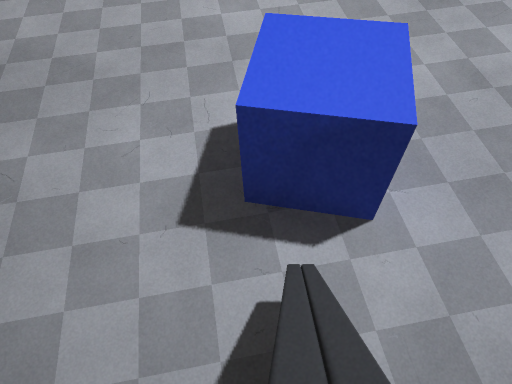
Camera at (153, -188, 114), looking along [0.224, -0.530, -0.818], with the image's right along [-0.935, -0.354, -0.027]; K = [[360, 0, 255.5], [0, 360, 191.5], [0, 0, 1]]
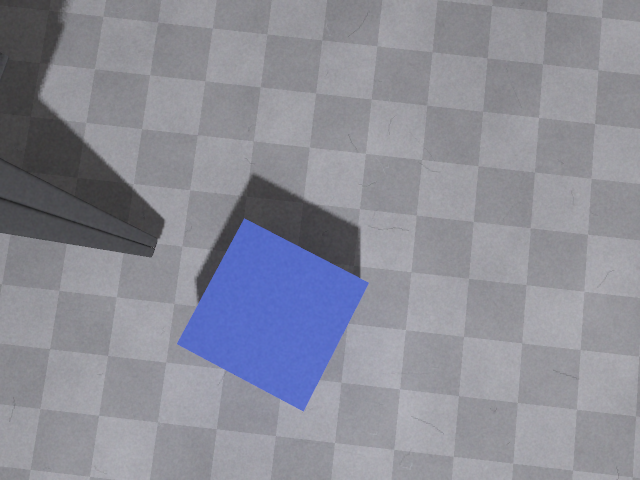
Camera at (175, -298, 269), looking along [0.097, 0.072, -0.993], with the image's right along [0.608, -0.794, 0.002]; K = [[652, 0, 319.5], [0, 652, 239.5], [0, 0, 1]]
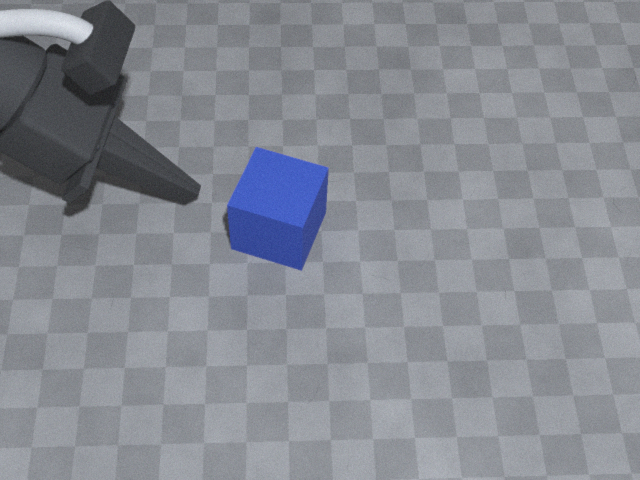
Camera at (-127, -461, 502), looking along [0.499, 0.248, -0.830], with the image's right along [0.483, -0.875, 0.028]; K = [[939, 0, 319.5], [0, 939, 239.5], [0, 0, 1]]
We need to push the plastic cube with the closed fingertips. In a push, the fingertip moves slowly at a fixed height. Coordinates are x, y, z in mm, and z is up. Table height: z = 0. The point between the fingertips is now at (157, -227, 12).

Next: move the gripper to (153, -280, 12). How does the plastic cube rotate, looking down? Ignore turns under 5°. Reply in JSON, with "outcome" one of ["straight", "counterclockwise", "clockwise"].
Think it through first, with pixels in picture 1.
The push goes from (300, 288) to (353, 160).
In picture 1, it goes mostly up.
The center of mass is at (320, 118). Projected to the push's height, it's at (316, 142).
The push's line passes right of the center of mass.
Pushing up, right of the center of mass, turns it counterclockwise.
Answer: {"outcome": "counterclockwise"}
